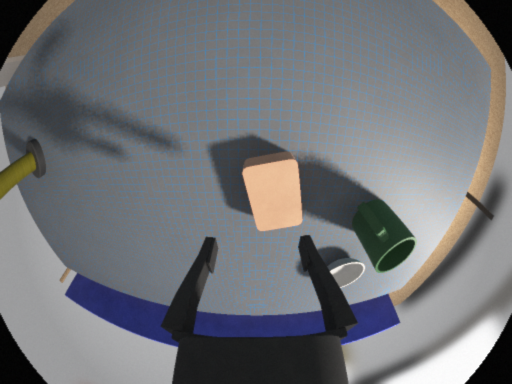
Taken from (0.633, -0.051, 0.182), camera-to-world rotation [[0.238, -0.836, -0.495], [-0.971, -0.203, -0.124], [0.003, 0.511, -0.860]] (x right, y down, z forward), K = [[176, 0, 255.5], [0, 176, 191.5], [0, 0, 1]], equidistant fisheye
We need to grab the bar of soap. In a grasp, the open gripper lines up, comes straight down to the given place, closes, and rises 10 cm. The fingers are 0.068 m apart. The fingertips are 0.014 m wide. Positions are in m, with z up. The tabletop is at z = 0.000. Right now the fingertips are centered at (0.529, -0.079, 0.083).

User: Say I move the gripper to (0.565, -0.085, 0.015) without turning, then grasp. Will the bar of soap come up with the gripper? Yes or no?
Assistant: Yes

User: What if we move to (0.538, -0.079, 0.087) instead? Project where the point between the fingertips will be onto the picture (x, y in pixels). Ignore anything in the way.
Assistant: (260, 240)

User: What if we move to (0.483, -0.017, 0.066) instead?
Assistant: (189, 248)
